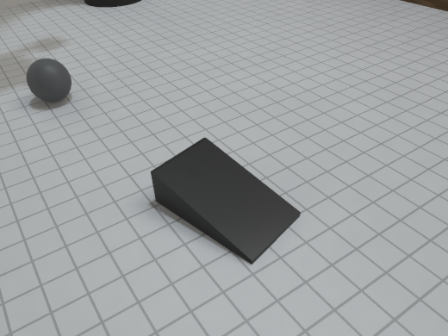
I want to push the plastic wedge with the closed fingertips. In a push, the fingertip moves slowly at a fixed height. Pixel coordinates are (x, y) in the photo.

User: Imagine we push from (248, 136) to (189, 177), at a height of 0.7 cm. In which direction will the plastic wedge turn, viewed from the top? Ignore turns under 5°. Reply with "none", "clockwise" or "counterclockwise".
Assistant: counterclockwise
